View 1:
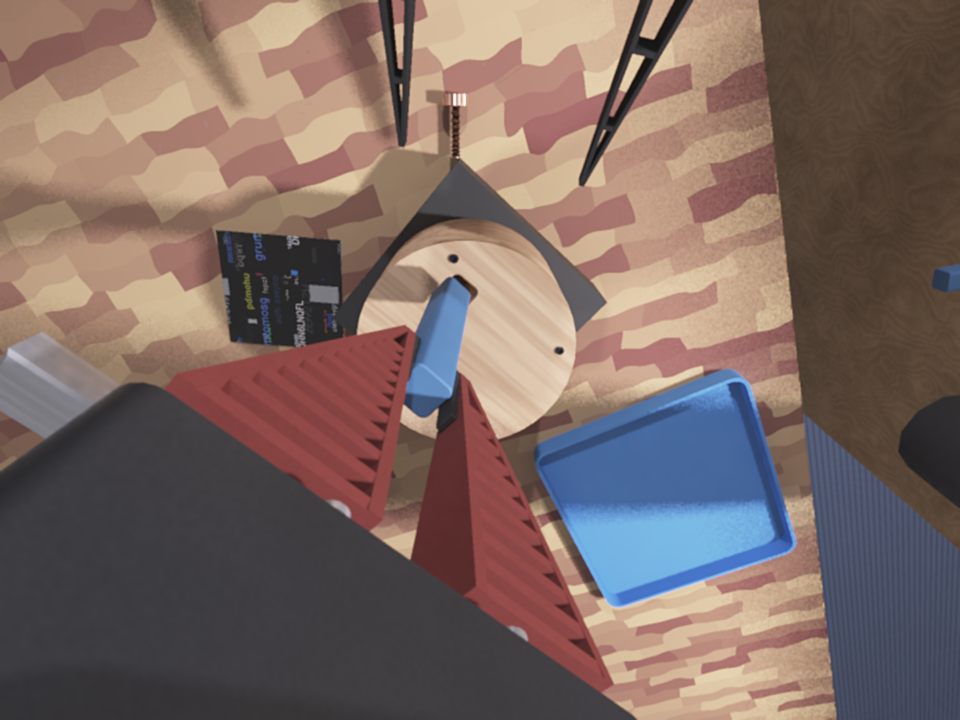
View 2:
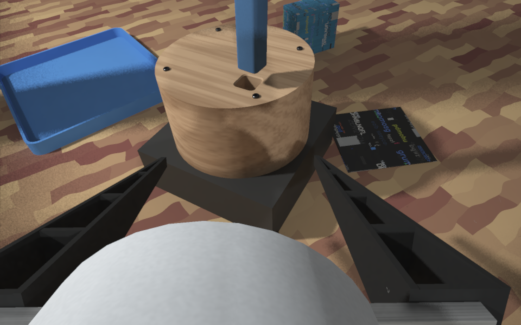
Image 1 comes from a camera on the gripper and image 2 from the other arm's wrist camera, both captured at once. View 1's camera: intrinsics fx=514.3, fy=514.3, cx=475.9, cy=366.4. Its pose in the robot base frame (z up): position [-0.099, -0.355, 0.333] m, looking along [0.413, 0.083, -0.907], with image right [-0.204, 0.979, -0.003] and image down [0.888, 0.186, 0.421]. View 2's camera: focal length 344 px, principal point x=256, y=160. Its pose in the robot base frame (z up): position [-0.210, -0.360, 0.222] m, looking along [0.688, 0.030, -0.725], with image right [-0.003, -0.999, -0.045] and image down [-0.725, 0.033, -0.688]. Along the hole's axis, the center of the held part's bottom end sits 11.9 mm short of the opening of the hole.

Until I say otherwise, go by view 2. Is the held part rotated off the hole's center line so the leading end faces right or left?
Left

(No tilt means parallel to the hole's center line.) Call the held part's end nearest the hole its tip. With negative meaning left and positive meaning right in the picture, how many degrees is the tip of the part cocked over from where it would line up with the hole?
-2°

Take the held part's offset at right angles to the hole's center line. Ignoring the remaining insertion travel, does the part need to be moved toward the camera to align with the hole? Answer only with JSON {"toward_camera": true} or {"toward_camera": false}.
{"toward_camera": false}

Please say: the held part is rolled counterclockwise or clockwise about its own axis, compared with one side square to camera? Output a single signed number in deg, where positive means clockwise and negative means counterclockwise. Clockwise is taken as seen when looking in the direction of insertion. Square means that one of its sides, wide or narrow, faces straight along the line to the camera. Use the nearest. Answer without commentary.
33

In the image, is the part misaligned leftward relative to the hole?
No

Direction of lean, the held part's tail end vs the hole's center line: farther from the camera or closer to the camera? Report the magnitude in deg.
0 degrees
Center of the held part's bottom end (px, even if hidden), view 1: x=450, y=295
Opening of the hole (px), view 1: x=457, y=293
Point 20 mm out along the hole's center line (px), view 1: x=456, y=306
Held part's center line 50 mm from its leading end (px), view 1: x=438, y=337
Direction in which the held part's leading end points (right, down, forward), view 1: [0.05, -0.42, 0.91]
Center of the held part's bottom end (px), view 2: x=252, y=66
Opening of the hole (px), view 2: x=248, y=82
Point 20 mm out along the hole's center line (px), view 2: x=246, y=52
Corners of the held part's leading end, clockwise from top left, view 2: x=237, y=68, x=249, y=58, x=267, y=64, x=255, y=74
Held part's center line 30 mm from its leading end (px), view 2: x=251, y=15
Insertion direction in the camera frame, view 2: [0.04, 0.69, 0.72]
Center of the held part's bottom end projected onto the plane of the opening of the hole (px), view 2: x=253, y=83
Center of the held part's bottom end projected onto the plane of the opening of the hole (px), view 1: x=452, y=287

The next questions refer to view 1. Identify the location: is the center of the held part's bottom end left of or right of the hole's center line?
Left

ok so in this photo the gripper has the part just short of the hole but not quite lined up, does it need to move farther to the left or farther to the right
farther to the right
